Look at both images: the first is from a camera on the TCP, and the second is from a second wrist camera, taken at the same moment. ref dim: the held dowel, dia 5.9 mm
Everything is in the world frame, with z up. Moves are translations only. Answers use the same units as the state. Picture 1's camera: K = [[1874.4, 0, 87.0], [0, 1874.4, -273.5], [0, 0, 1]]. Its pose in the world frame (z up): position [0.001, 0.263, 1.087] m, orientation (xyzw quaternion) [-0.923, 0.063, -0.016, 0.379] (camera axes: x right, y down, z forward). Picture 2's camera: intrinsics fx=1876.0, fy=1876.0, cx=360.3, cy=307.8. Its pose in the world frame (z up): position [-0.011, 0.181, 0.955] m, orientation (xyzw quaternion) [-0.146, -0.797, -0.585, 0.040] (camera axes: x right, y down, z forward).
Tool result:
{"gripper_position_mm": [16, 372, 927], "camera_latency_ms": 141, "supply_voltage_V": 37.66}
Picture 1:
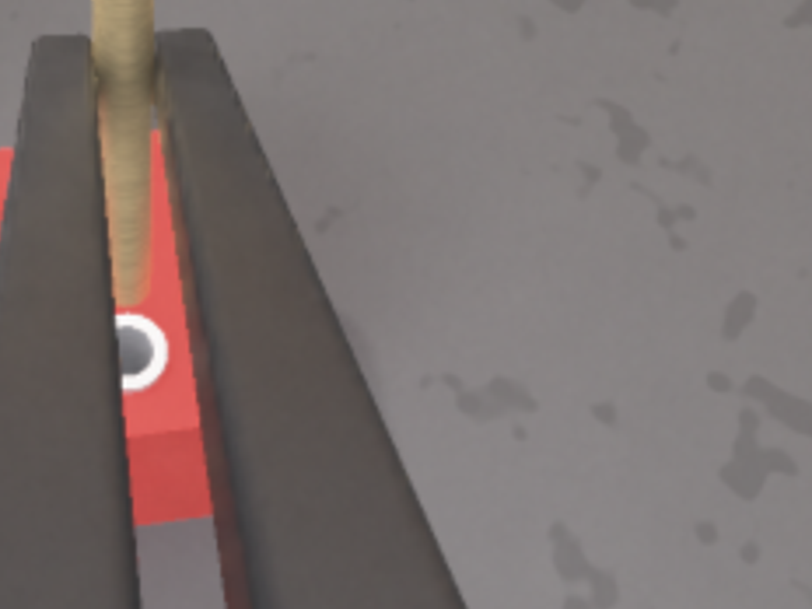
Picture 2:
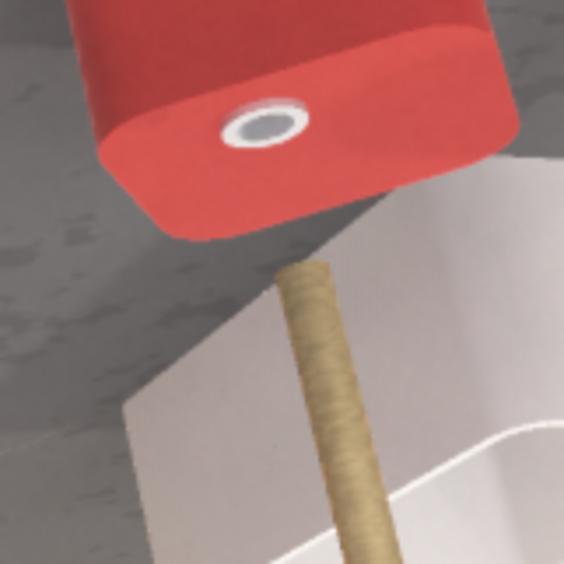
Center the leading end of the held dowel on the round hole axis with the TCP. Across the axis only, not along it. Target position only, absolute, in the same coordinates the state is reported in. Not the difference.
[16, 372, 927]
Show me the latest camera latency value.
141 ms
